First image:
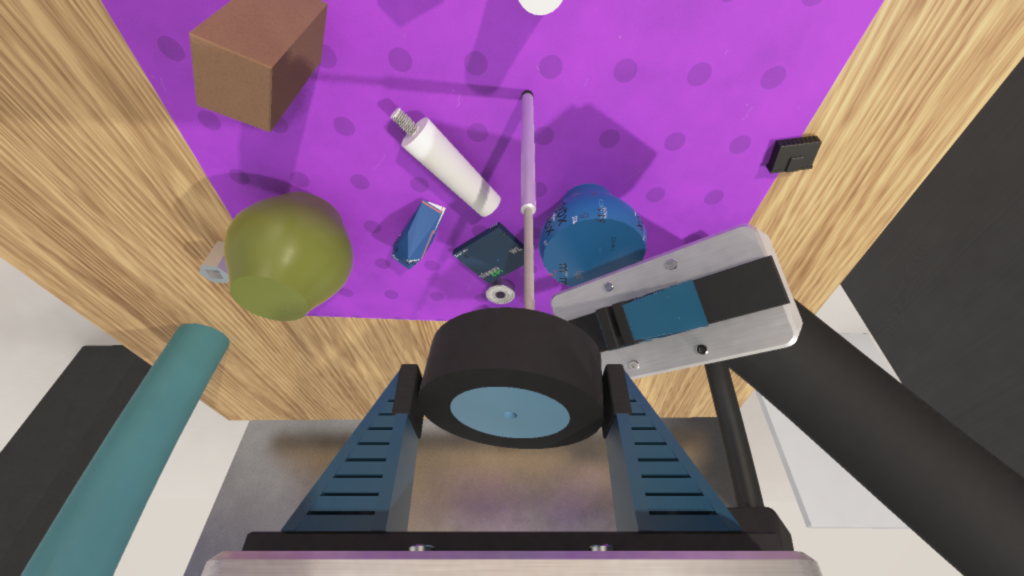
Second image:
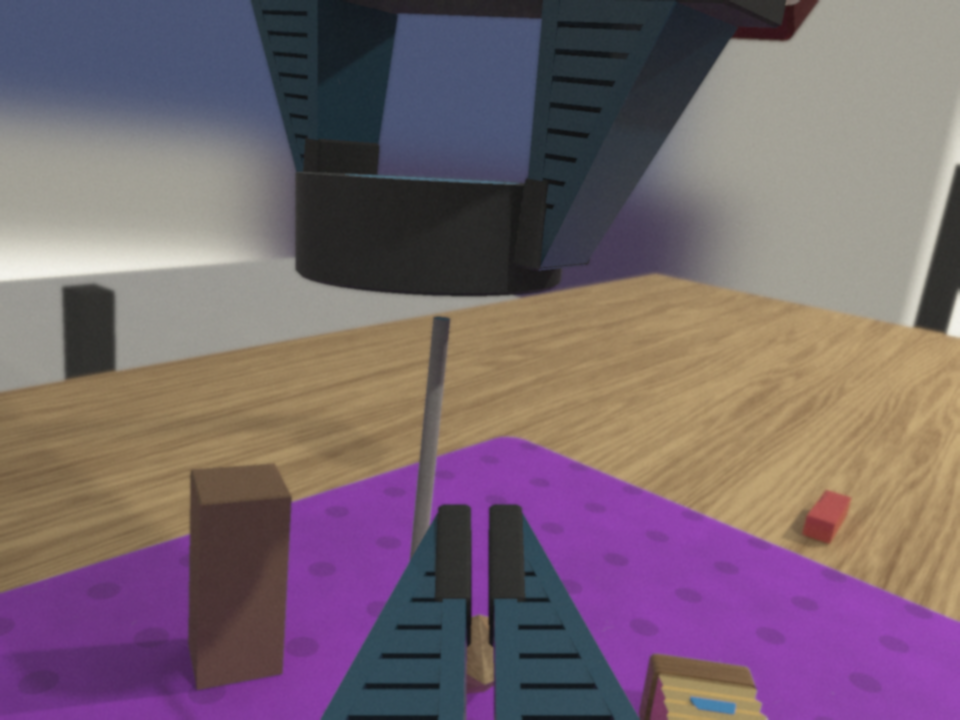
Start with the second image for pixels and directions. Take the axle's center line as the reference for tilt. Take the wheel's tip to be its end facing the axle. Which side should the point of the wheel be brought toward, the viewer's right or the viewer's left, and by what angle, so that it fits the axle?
The viewer's left, 3°
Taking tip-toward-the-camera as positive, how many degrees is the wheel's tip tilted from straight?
3 degrees
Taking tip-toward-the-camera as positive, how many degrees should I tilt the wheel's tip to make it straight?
-3 degrees
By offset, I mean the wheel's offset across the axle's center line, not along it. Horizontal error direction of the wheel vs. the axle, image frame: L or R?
L
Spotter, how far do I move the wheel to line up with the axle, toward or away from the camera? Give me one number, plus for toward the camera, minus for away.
+2.8 mm
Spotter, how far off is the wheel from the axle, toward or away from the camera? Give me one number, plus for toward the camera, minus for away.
-2.8 mm
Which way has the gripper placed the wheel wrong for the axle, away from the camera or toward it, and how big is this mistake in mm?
Away from the camera, 2.8 mm.
